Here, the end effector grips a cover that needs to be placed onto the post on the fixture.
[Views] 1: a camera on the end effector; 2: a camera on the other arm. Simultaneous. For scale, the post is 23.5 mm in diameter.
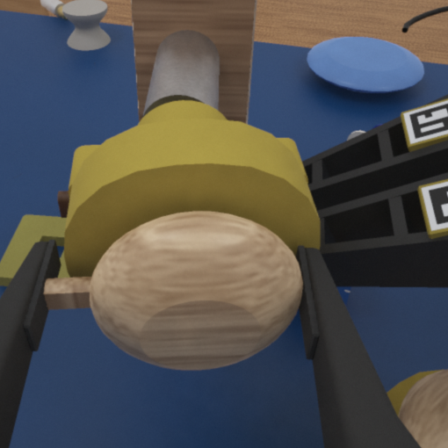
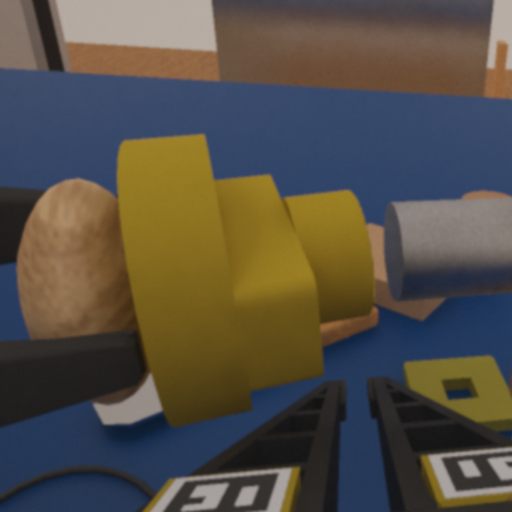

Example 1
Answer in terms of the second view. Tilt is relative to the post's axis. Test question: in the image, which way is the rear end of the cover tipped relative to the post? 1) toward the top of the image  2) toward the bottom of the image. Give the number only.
2
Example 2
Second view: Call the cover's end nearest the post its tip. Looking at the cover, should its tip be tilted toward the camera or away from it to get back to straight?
toward
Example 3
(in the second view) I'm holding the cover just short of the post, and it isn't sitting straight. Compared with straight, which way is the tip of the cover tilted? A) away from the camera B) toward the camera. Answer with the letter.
A
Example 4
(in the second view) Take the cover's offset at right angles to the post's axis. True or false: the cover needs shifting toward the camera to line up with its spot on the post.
False
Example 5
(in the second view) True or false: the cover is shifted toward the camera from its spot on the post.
True
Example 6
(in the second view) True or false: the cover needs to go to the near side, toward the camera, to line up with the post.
False
